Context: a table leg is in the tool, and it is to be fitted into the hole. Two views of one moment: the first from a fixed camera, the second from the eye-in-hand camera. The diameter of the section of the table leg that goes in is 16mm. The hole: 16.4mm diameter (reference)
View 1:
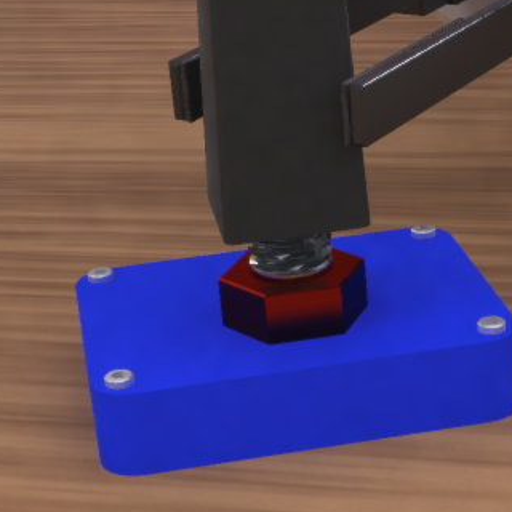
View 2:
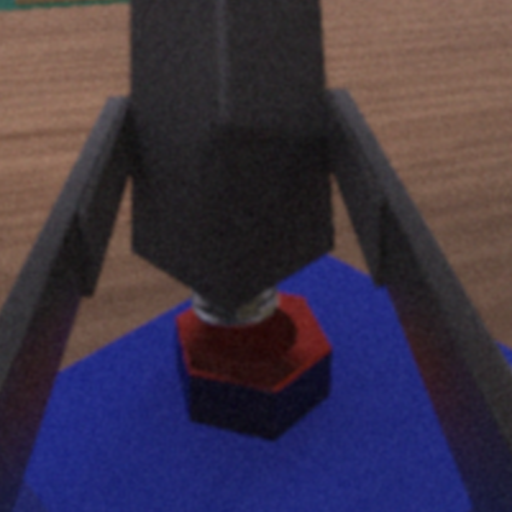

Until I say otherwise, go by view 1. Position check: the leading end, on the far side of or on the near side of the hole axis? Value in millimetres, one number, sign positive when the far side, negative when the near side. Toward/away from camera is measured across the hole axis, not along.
-4.9

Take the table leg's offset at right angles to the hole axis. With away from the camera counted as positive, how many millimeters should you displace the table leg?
4.9 mm

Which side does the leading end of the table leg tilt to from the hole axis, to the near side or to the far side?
far side
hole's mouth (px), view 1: (291, 267)
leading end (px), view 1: (291, 263)
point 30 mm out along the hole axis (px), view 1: (278, 116)
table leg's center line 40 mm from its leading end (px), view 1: (274, 56)
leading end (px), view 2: (234, 302)
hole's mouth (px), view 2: (251, 330)
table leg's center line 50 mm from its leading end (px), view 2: (226, 31)
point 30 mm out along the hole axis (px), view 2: (252, 173)
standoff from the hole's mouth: 2.8 mm
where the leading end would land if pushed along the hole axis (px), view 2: (234, 315)
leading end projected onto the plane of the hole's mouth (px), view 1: (292, 276)

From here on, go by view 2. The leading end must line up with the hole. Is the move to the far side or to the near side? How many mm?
near side, 3.9 mm
